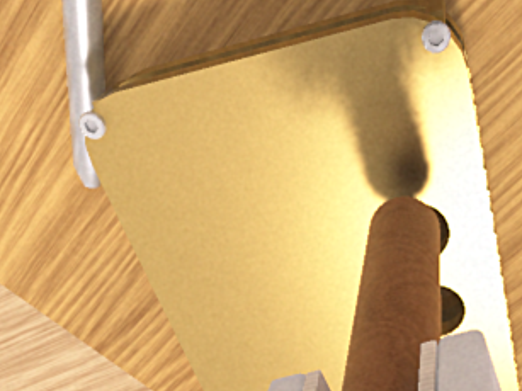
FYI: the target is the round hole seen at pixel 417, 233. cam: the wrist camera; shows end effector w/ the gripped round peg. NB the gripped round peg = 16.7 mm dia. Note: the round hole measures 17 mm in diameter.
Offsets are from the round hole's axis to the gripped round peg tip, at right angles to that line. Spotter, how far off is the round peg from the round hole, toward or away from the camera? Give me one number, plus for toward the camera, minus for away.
+8.3 mm
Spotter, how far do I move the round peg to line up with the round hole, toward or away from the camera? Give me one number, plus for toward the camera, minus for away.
-8.3 mm
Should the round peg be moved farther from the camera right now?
Yes
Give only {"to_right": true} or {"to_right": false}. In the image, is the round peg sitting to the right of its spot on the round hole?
{"to_right": false}
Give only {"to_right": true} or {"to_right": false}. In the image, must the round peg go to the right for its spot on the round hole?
{"to_right": true}
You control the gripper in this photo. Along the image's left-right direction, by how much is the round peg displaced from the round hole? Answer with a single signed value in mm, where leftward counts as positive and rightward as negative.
+3.4 mm
